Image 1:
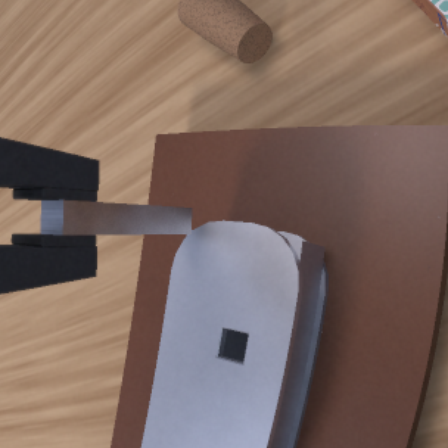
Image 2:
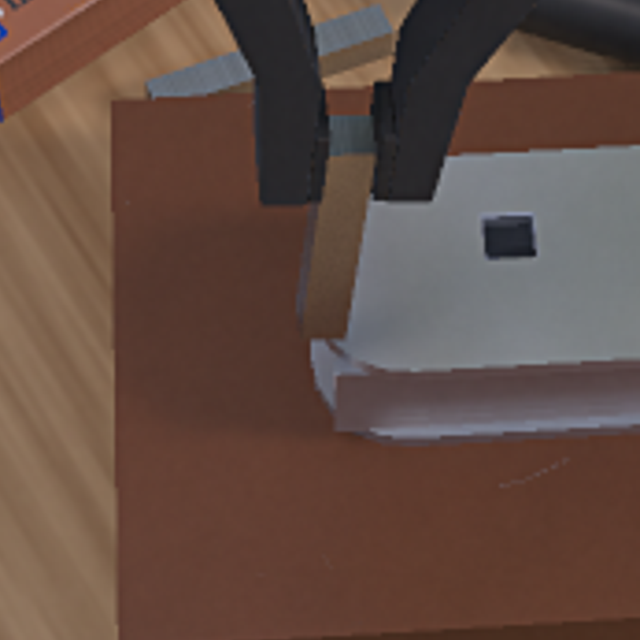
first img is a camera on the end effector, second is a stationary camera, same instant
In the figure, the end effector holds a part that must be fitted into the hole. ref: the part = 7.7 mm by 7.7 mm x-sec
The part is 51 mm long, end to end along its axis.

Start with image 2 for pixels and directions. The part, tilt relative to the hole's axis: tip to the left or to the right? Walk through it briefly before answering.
Tip at x=320, y=321
50 mm back along its center line: x=348, y=137
If it were straight, that would be at x=313, y=147
The difference has a component of 33.9 px to the right
At about 6.52 px/mm, that's 33.9 / 6.52 = 5.2 mm
Its rear end leans asin(5.2 / 50) = 6° that way, so its tip points to the left
=> left

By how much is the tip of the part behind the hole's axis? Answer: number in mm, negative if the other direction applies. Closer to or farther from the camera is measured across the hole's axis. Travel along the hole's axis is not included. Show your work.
Image 2: tip at x=320, y=321, hole at x=509, y=235
Image 1: tip at x=181, y=220, hole at x=232, y=345
Let g be the gap along the axis, d the offset away from image 2's camera, and s the offset to the right in image 2
s ≈ -32.1 mm
In image 2 it looks -16.5 mm out along the axis: 0.56 g + 0.83 d + 0.05 s = -16.5
In image 1 it looks 9.6 mm out along the axis: 0.5 g - 0.79 d + 0.36 s = 9.6
Solving: g = 6.8 mm, d = -22.5 mm
=> -22.5

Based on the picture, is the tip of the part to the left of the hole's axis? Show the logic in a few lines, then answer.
Tip at x=320, y=321, hole at x=509, y=235
Gap along the axis ≈ 7.1 mm
Pushed straight in, it lands at x=321, y=343
Its miss has a component of 185.6 px to the left
Scale that way ≈ 5.78 px/mm
Offset = 185.6 / 5.78 = 32.1 mm
=> yes

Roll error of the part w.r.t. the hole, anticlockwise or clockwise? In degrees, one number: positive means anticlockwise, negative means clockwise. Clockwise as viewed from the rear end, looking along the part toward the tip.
3

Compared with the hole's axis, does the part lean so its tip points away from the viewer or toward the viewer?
toward

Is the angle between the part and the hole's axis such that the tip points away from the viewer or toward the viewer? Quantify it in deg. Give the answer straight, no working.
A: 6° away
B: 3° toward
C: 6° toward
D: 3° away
B
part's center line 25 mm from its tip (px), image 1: x=126, y=219
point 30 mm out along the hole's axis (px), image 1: x=170, y=354
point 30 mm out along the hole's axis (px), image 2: x=516, y=135
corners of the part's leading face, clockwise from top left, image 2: x=295, y=302, x=340, y=301, x=345, y=339, x=299, y=341
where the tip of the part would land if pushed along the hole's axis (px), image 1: x=194, y=223

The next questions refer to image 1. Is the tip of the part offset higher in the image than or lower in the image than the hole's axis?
higher

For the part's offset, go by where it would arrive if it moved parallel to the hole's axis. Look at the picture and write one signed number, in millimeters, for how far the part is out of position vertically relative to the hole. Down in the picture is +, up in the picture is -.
-35.8 mm
